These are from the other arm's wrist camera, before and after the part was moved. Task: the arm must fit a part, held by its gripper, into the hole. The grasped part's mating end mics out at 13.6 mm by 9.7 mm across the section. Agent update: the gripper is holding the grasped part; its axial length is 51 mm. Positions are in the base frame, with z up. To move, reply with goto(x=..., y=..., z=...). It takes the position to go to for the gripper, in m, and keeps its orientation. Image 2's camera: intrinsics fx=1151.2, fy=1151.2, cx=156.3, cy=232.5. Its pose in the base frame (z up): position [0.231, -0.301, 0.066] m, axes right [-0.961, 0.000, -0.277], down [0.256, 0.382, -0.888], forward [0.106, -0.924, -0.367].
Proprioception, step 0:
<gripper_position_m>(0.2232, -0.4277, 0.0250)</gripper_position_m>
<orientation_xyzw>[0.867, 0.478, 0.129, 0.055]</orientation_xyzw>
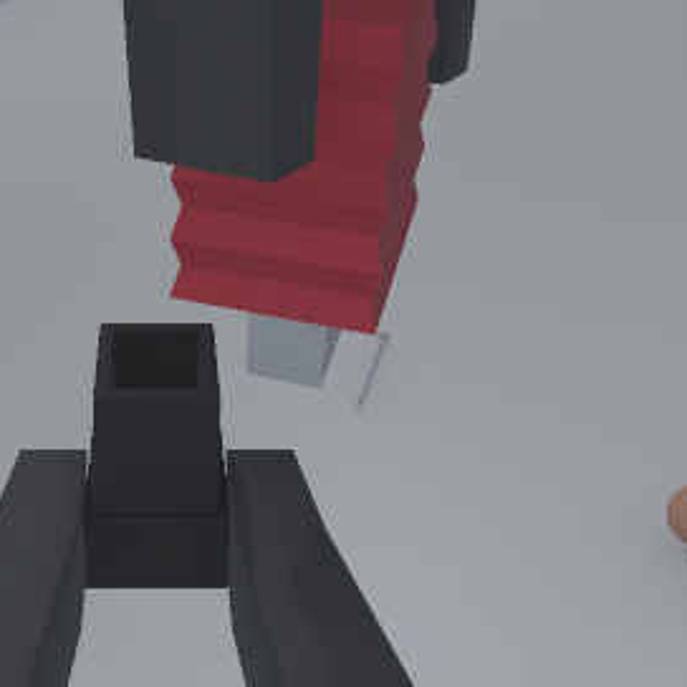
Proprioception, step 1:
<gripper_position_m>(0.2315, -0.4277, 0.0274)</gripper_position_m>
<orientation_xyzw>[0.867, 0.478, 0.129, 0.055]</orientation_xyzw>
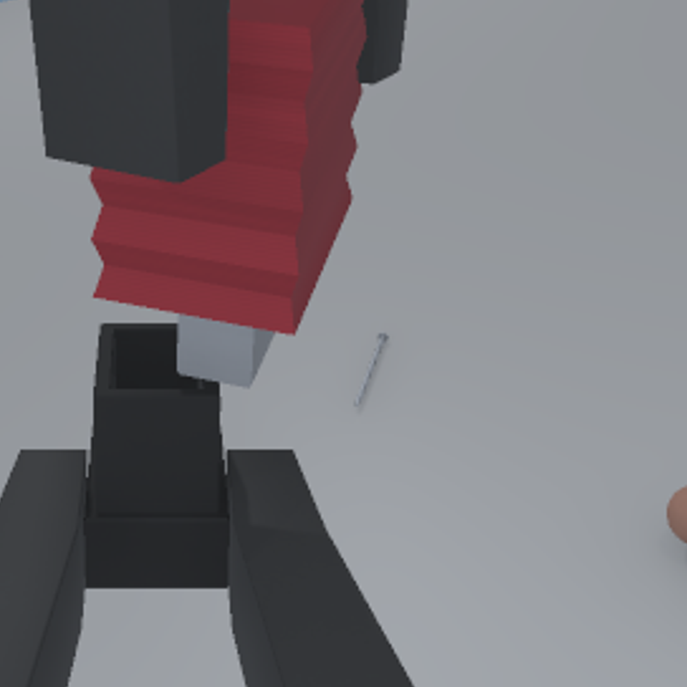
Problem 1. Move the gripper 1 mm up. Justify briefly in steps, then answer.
Now at (0.2315, -0.4277, 0.0274)
Move by (0.0000, 0.0000, 0.0010)
x: 0.2315 + 0.0000 = 0.2315
y: -0.4277 + 0.0000 = -0.4277
z: 0.0274 + 0.0010 = 0.0284
Final answer: goto(x=0.2315, y=-0.4277, z=0.0284)

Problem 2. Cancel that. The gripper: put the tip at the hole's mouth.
goto(x=0.2408, y=-0.4287, z=0.0289)

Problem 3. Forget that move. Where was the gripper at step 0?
(0.2232, -0.4277, 0.0250)
